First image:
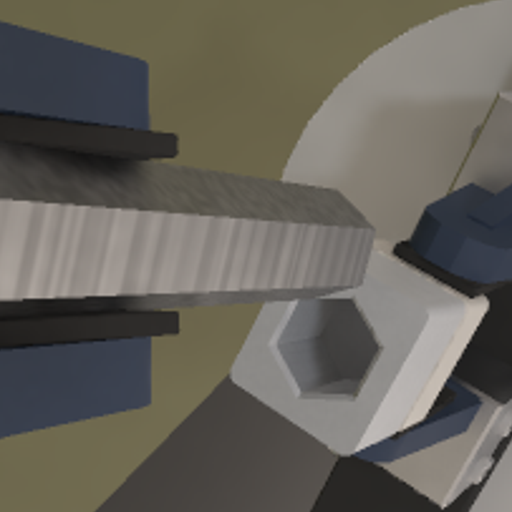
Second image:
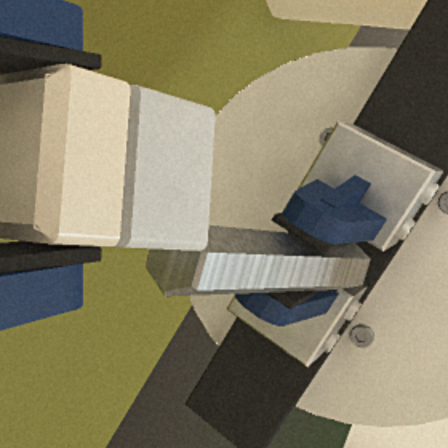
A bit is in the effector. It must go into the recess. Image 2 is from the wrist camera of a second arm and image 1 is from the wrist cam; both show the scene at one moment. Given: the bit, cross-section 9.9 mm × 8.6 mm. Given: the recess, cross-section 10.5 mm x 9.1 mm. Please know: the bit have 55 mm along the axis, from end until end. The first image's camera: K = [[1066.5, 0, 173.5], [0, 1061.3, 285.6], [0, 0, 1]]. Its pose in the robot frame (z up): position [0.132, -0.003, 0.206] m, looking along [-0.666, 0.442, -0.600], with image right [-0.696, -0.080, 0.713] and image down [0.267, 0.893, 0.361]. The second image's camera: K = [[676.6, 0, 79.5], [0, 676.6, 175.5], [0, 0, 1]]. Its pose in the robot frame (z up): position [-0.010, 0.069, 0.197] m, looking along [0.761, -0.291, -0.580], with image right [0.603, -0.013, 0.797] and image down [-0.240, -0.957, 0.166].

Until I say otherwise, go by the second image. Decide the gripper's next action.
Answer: Swing the bit's back end 2 deg toward the viewer, pivoting on its tip. Turn it 14 deg clockwise, as seen from its back end. Move the bit 9.8 mm toward the top of the picture and 1.9 mm toward the viewer. Then guide it straight in.
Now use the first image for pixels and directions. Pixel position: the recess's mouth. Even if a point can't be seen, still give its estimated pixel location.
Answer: (324, 346)
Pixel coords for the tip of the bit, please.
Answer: (327, 245)
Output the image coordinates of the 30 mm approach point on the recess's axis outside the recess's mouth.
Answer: (163, 382)
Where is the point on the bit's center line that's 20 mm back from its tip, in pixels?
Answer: (214, 240)
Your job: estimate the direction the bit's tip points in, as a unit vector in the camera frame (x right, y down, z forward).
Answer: [0.53, -0.02, 0.85]
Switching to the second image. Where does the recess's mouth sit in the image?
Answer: (159, 178)
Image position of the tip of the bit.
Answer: (172, 259)
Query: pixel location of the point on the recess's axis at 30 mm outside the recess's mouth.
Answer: (285, 198)
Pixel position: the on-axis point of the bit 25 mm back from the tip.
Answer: (267, 262)
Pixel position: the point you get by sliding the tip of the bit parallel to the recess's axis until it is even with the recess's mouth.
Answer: (139, 258)
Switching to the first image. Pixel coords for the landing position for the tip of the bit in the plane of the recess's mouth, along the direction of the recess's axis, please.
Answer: (352, 245)
